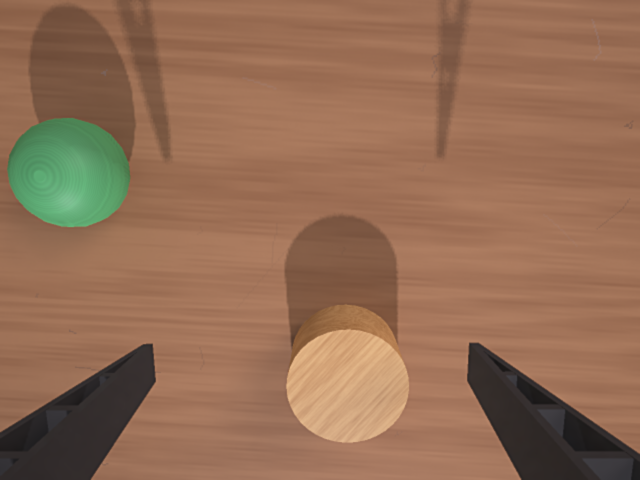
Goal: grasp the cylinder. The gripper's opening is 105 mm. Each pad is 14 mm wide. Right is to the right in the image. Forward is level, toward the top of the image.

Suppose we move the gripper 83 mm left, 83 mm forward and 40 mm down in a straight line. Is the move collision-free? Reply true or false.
false
